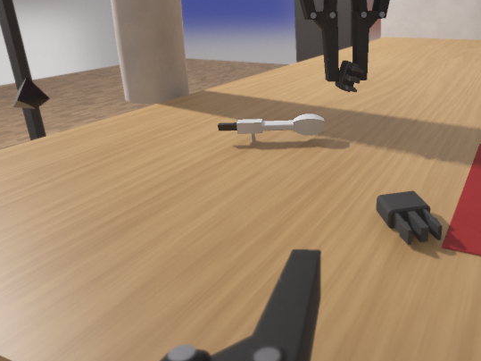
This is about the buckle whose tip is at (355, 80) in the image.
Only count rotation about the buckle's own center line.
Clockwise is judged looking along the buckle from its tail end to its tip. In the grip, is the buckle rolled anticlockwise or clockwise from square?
Anticlockwise
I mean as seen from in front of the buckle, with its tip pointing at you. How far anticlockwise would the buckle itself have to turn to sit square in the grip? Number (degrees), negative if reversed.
+20
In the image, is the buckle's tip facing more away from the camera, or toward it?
Toward
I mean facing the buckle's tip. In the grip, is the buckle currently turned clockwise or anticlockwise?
Clockwise
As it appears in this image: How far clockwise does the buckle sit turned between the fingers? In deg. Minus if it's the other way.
+20
